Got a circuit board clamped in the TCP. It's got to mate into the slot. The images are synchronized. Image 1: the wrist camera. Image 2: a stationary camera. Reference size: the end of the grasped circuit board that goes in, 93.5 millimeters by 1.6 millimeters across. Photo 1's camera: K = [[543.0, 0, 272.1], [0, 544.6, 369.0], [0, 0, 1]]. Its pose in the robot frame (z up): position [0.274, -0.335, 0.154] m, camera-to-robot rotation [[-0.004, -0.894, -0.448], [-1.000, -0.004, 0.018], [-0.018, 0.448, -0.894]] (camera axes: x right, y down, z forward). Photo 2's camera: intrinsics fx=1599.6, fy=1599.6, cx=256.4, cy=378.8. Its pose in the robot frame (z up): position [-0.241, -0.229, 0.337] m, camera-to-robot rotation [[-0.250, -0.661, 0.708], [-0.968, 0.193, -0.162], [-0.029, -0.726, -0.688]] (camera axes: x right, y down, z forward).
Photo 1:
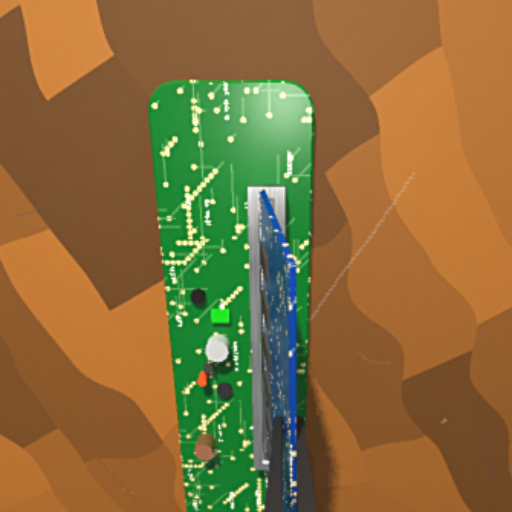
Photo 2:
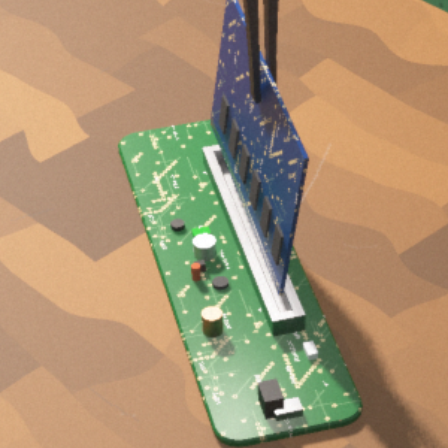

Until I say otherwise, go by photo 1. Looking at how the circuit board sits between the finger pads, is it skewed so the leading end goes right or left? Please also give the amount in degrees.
8 degrees left
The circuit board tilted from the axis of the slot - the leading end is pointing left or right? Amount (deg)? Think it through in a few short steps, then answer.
Leading end at [265, 334]
50 mm back along its center line: [287, 430]
If it were straight, that would be at [259, 415]
The difference has a component of 28.5 px right
At about 4.05 px/mm, that's 28.5 / 4.05 = 7.0 mm
Its back end leans asin(7.0 / 50) = 8° that way, so its leading end points left
So: 8 degrees left
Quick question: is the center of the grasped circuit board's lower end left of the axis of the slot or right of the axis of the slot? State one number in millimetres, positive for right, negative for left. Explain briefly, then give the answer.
Leading end at [265, 334], slot at [267, 346]
Gap along the axis ≈ 4.7 mm
Pushed straight in, it lands at [266, 329]
Its miss has a component of 2.6 px left
Scale that way ≈ 2.97 px/mm
Offset = 2.6 / 2.97 = 0.9 mm
So: -0.9
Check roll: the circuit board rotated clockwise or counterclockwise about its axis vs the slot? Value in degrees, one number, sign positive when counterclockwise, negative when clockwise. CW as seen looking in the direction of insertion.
1
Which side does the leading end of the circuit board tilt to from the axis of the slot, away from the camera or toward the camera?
Toward
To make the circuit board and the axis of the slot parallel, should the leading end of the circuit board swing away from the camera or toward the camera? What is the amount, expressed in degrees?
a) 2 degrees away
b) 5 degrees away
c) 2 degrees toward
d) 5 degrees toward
b
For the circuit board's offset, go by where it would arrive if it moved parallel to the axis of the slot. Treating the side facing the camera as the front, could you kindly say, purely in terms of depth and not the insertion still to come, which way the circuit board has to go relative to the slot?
Toward the back
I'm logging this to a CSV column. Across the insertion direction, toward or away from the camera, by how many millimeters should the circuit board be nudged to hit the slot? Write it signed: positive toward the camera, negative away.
-6.1
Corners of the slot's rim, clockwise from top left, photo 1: [259, 200], [272, 200], [274, 461], [263, 461]
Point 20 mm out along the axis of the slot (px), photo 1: [266, 373]
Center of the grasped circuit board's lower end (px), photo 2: [244, 205]
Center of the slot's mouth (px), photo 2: [250, 225]
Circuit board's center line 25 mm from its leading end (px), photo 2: [253, 150]
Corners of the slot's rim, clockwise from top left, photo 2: [214, 151], [224, 150], [291, 309], [280, 311]
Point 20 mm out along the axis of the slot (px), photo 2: [248, 180]
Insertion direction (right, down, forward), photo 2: [0.03, 0.73, 0.69]
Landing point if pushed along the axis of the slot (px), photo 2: [245, 215]
